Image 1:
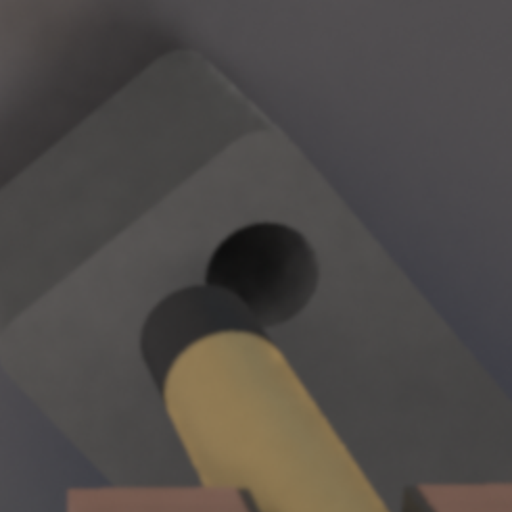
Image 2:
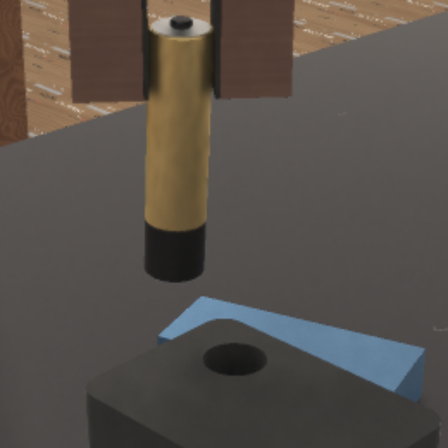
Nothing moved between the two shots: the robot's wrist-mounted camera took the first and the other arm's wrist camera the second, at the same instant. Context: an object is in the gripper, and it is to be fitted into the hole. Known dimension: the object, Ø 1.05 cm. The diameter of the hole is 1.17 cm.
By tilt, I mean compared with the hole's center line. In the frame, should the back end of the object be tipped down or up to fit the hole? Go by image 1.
up
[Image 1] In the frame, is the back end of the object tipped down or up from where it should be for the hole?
down
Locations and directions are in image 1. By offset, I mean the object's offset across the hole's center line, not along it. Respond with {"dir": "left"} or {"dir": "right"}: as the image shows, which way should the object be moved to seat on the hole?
{"dir": "right"}
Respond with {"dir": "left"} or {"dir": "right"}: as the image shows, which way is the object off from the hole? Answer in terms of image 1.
{"dir": "left"}
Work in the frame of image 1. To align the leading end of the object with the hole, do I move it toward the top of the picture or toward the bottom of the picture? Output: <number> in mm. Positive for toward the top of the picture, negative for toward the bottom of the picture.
-1.1
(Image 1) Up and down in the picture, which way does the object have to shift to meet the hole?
Down
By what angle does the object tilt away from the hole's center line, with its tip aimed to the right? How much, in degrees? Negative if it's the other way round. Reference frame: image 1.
-2
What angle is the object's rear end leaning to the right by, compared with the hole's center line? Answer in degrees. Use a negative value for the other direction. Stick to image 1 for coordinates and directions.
2
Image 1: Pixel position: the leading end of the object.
(196, 335)
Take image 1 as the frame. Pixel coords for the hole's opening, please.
(262, 275)
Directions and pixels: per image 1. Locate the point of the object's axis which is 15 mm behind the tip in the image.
(243, 416)
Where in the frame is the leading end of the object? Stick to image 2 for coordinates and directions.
(174, 269)
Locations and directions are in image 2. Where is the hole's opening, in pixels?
(235, 359)
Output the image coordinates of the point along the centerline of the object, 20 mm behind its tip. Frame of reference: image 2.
(177, 164)
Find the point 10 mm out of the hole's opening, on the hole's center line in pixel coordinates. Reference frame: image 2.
(235, 310)
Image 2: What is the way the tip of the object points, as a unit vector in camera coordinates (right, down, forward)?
[-0.02, 0.87, 0.49]
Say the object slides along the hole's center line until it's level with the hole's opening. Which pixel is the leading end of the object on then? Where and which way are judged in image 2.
(175, 357)
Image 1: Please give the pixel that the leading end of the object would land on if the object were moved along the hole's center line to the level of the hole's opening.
(157, 266)
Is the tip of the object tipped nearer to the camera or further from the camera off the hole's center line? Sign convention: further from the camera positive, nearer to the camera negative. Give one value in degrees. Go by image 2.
2
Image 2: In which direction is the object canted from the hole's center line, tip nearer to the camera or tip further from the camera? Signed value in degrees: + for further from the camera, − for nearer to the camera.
2
